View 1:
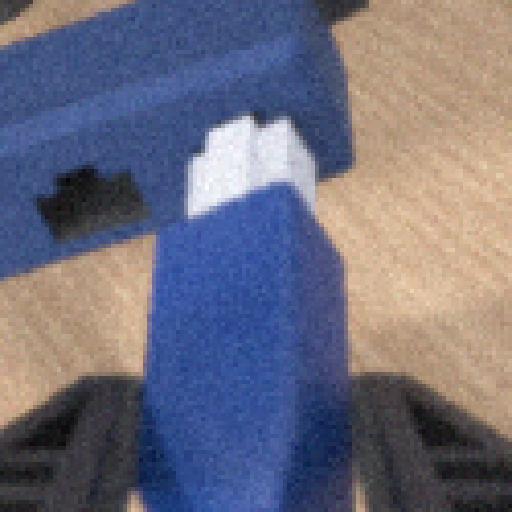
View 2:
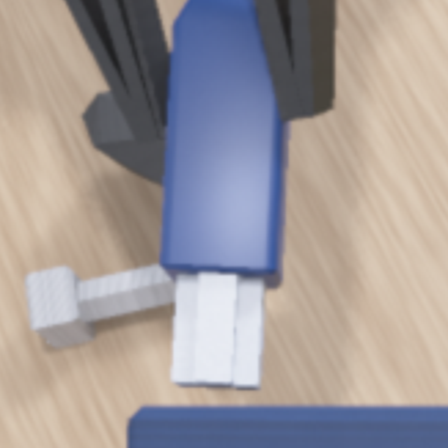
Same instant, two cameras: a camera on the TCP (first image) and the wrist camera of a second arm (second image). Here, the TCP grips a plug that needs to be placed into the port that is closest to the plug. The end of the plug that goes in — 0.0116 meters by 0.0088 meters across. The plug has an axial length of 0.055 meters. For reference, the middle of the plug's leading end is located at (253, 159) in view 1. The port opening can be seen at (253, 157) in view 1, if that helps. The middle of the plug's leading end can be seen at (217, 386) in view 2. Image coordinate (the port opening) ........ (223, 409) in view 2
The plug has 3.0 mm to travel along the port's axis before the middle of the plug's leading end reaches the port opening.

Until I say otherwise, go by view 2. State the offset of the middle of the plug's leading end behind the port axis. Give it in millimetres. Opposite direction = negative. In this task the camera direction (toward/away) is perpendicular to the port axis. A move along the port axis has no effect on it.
-1.5

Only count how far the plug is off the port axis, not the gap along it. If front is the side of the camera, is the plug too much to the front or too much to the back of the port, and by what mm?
Too much to the front, 1.5 mm.
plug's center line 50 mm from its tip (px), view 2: (235, 34)
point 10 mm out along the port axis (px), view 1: (254, 211)
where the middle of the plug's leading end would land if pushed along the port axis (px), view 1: (252, 143)
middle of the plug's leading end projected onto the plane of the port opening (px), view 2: (217, 408)

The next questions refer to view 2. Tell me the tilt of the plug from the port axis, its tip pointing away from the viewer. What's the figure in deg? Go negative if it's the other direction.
-1
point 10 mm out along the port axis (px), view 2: (224, 337)

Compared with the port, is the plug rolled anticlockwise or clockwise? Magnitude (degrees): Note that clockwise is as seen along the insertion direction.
anticlockwise, 8°

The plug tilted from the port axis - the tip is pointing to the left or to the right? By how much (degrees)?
left, 2°

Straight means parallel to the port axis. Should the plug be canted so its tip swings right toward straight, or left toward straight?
Right

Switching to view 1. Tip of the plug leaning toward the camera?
Yes

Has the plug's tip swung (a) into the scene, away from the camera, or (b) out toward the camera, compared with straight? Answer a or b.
b

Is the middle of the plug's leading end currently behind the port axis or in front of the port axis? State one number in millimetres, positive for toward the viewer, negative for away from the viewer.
1.8
